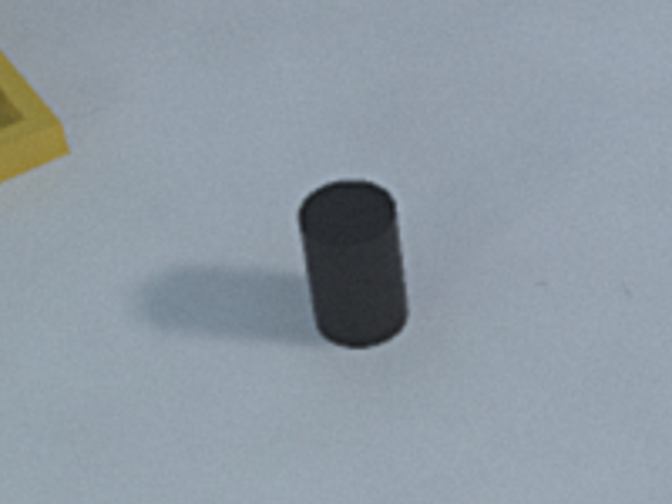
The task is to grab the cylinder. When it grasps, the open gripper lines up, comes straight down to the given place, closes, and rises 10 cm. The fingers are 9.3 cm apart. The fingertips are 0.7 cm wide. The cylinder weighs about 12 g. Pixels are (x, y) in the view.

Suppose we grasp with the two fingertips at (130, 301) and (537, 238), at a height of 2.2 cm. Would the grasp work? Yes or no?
Yes
